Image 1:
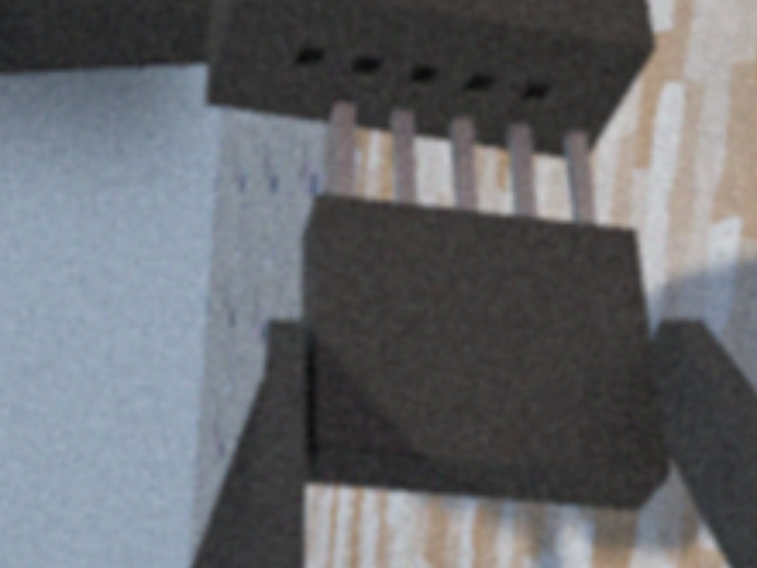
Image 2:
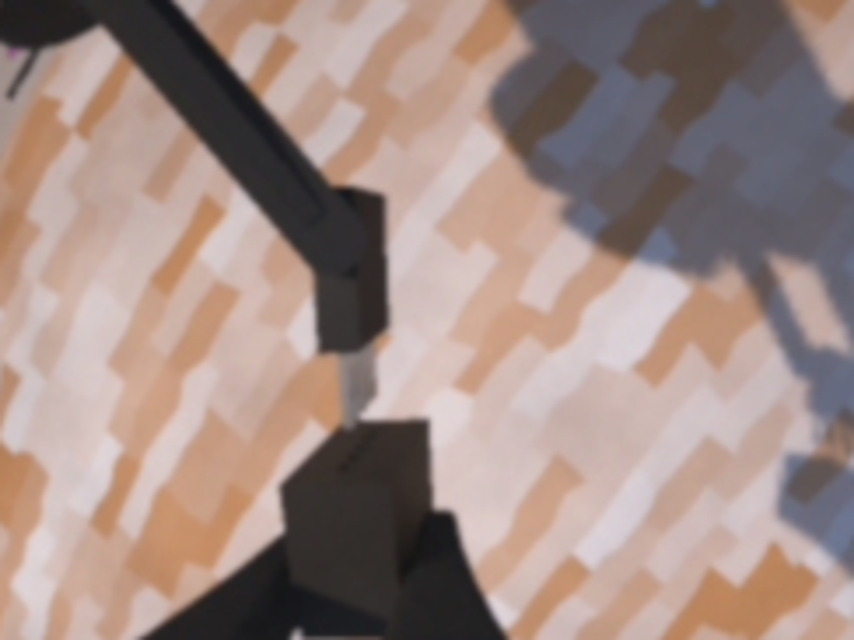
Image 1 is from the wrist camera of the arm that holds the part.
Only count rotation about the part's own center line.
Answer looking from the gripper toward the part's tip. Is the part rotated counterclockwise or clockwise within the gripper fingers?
clockwise
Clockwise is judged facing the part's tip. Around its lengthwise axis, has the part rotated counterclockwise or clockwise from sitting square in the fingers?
counterclockwise
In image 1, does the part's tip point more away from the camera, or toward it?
away
